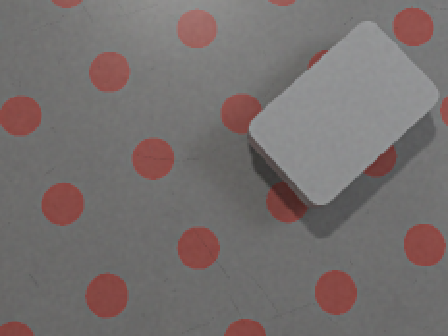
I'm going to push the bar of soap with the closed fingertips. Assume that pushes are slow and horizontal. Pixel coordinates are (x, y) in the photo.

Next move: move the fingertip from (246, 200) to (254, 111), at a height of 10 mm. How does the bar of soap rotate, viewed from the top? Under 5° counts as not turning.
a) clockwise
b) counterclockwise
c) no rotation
a
